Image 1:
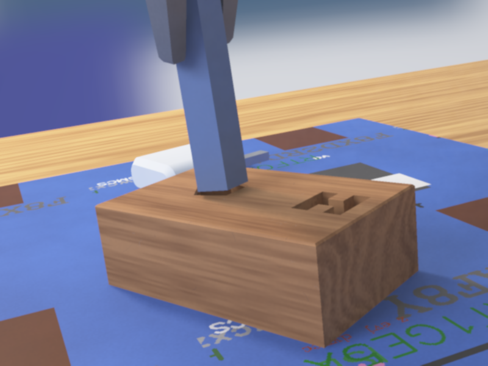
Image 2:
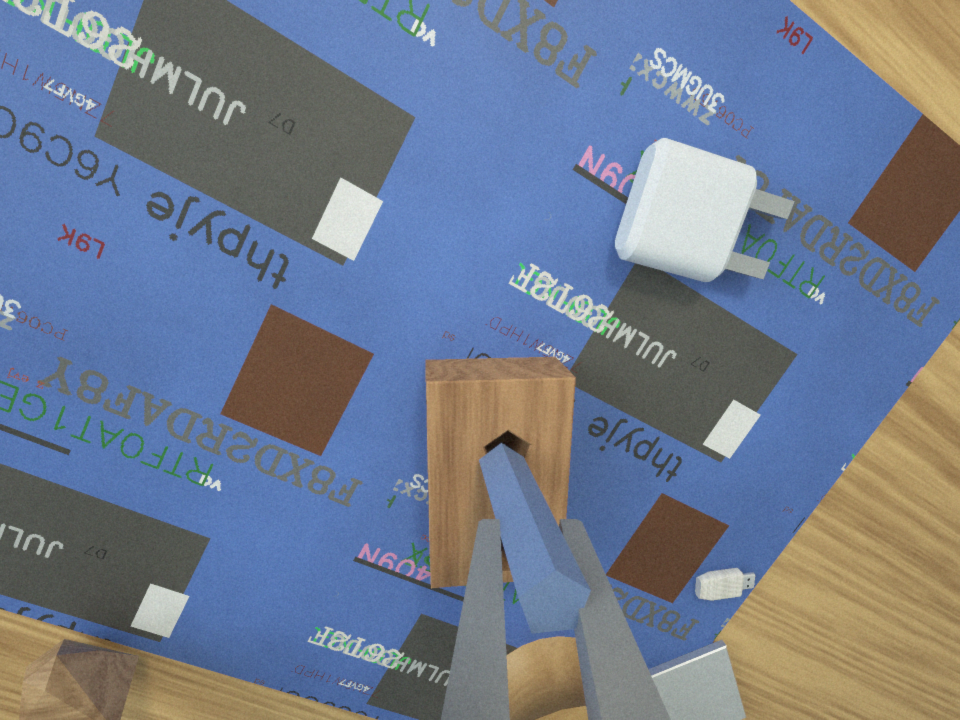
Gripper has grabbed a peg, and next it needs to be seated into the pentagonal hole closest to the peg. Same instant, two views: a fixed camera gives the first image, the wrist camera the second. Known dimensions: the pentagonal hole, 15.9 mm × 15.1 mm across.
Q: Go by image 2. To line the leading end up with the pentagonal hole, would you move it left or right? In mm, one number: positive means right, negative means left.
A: 3.3
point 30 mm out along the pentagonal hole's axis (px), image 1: x=207, y=91
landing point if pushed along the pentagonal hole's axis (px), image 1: x=222, y=191
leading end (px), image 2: x=501, y=465
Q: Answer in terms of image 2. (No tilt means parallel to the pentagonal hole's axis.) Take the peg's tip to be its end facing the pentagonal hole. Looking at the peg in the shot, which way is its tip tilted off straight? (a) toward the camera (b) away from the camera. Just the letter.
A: b
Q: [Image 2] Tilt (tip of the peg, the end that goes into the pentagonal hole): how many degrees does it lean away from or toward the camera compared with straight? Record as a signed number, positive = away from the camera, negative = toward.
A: 3°
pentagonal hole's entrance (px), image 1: x=219, y=188
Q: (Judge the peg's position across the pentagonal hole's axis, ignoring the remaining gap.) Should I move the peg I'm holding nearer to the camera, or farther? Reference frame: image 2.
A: I should move it nearer.
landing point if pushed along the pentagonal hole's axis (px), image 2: x=500, y=462
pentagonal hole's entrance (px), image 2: x=507, y=453
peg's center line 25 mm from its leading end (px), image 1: x=208, y=102
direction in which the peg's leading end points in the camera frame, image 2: [-0.12, -0.22, 0.97]
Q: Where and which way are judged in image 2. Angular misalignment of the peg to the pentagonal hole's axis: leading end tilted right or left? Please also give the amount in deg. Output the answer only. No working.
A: left, 1 degree
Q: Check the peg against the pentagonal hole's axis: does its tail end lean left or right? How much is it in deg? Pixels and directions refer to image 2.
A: right, 1 degree
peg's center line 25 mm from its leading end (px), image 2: x=515, y=501
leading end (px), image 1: x=221, y=184
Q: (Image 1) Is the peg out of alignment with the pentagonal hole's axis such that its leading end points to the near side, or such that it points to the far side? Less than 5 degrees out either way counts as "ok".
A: ok
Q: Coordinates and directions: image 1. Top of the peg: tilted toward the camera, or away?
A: Away
